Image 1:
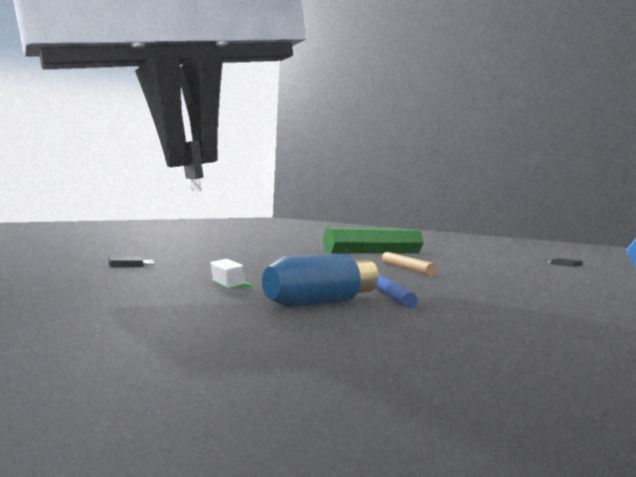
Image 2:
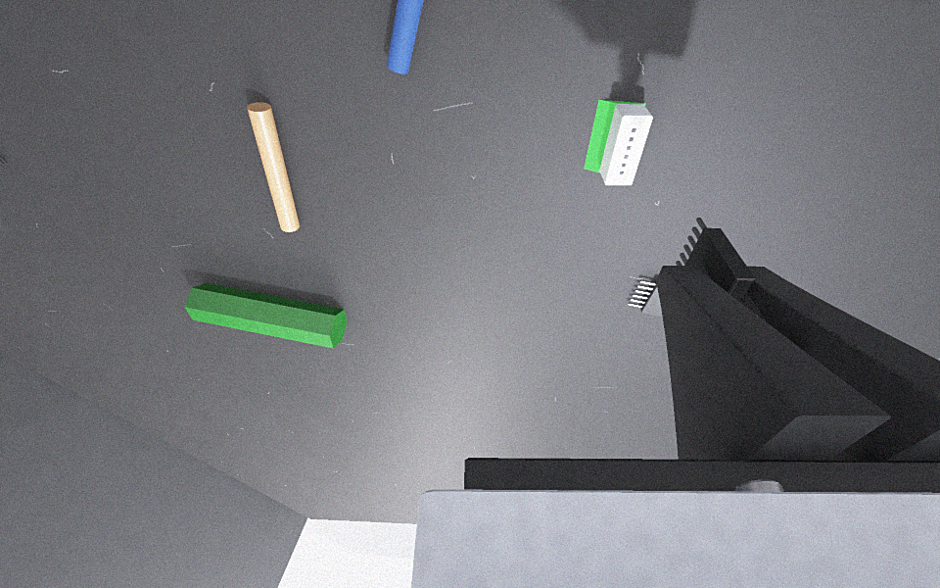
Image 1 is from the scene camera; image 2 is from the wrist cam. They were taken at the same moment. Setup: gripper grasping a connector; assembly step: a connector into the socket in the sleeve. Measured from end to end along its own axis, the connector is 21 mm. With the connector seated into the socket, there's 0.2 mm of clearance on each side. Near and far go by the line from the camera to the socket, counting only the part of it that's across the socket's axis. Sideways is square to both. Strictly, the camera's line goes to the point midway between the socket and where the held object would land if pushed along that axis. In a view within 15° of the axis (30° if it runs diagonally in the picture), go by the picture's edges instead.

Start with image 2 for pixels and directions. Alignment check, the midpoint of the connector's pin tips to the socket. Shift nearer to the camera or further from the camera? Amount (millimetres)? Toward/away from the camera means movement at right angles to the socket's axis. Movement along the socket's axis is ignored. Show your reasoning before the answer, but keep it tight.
Image 2: tip at [687, 241], socket at [627, 152]
Image 1: tip at [196, 191], socket at [226, 264]
Let g be the gap along the axis, d the offset away from image 2's camera, and s the offset to the right in image 2
s ≈ 1.9 mm
In image 2 it looks 24.9 mm out along the axis: 0.54 g + 0.84 d - 0.01 s = 24.9
In image 1 it looks 33.1 mm out along the axis: 0.98 g + 0.11 d - 0.17 s = 33.1
Solving: g = 33.2 mm, d = 8.3 mm
Answer: 8.3 mm nearer

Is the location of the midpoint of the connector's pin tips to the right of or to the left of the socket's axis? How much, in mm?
1.9 mm right
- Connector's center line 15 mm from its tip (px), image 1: [191, 156]
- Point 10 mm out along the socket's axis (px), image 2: [637, 170]
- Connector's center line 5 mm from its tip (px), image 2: [695, 255]
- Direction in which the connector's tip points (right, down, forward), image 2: [0.00, -0.71, 0.70]
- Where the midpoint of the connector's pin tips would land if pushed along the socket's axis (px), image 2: [646, 170]
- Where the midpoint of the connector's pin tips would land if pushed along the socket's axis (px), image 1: [207, 265]

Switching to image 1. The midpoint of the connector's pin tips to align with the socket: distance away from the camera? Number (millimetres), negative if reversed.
-3.1

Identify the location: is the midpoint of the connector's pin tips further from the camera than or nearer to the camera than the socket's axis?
Further
